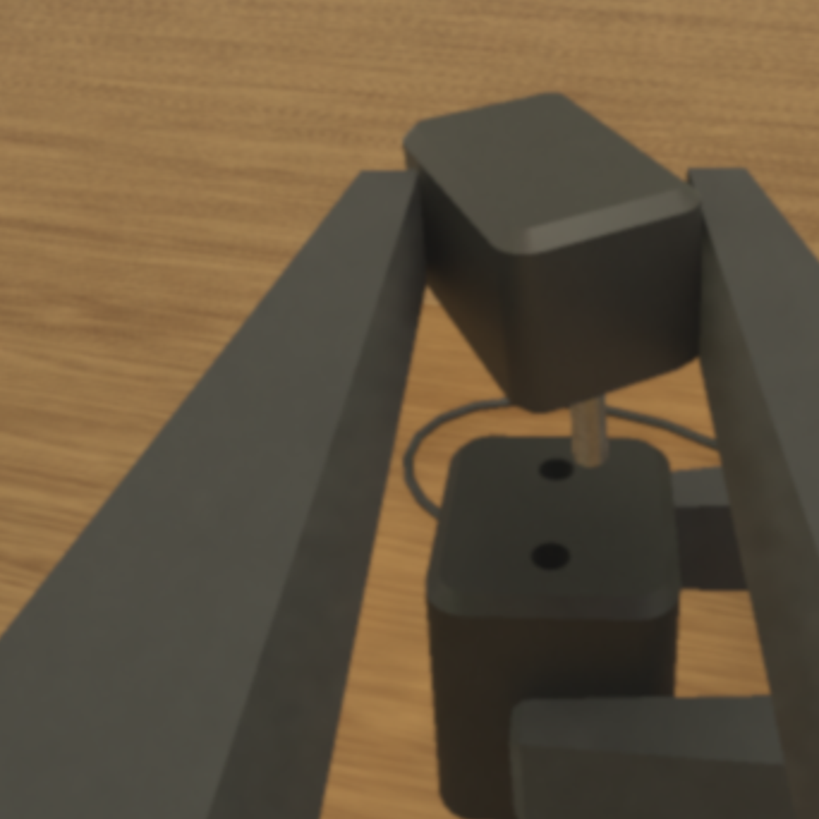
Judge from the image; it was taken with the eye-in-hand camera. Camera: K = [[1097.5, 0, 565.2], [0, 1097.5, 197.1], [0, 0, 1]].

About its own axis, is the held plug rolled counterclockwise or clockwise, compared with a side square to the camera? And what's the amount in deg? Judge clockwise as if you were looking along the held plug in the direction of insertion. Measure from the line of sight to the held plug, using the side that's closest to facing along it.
counterclockwise, 21.9 deg
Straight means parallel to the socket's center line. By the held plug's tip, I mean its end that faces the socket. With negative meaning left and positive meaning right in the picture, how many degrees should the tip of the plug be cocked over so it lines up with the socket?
-3.3°
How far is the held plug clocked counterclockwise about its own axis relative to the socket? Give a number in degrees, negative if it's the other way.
26.7
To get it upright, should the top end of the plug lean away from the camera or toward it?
away
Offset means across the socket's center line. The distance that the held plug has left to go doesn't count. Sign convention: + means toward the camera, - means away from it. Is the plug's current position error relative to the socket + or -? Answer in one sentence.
The error is +.
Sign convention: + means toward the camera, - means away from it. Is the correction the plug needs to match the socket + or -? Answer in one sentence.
The correction is -.
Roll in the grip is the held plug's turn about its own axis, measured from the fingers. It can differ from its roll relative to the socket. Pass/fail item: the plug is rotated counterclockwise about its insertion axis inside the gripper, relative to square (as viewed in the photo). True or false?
True
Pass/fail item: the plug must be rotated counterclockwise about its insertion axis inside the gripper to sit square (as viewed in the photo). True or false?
False
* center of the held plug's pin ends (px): (559, 417)
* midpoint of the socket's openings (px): (553, 510)
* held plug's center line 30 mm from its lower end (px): (544, 215)
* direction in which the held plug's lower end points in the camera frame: [0.06, 0.90, 0.44]
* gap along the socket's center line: 21 mm
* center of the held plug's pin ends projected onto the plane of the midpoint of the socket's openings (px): (560, 541)
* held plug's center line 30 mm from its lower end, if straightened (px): (558, 210)
